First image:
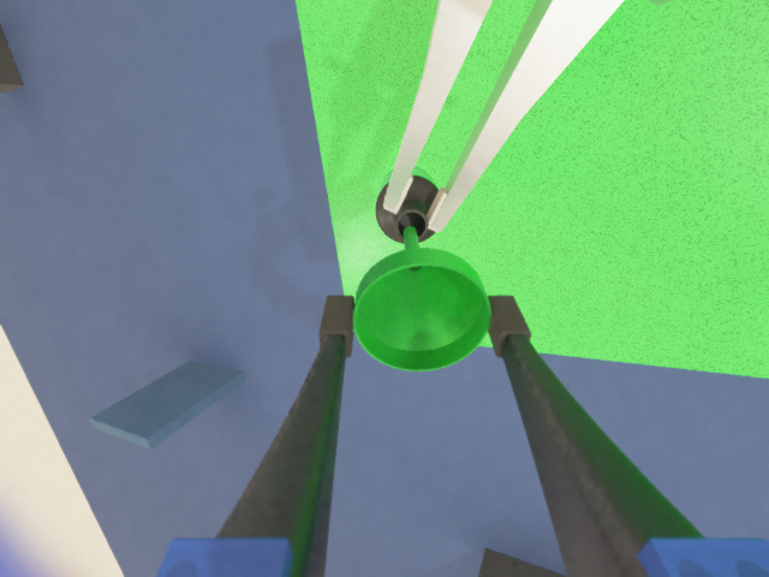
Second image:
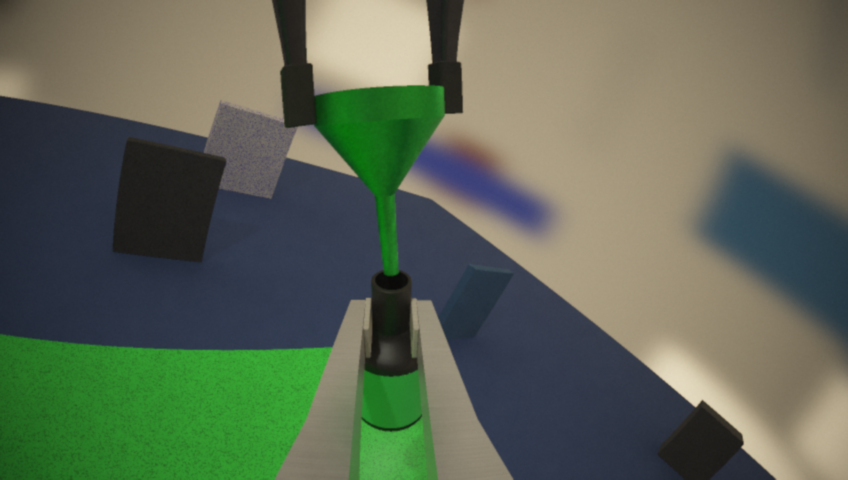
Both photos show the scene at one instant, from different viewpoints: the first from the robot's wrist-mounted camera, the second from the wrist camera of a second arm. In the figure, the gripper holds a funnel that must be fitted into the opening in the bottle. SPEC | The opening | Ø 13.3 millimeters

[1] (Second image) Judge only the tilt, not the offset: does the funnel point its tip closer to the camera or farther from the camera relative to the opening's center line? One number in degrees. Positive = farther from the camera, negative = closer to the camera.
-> -9
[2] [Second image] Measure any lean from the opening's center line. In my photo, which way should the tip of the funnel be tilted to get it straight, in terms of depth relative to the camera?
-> Away from the camera
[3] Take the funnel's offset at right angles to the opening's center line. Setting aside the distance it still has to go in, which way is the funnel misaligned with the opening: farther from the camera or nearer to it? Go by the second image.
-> Farther
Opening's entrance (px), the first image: (411,225)
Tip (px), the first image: (410,231)
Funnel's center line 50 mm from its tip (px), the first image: (417,290)
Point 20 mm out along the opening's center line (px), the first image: (413,237)
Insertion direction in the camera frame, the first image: [0.03, -0.40, 0.92]
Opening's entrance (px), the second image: (391,279)
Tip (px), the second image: (391,272)
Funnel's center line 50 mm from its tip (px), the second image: (380,144)
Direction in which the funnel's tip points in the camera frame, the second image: [0.04, 0.92, 0.38]
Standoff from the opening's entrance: 1.9 mm
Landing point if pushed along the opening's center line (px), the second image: (391,276)
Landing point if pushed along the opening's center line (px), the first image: (409,230)
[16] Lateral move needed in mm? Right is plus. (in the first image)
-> 0.9 mm
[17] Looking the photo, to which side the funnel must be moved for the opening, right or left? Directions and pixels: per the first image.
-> Right
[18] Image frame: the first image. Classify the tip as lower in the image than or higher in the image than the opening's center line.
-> Lower
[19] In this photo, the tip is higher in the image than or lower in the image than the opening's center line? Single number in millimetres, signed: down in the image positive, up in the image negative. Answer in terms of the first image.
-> 2.4
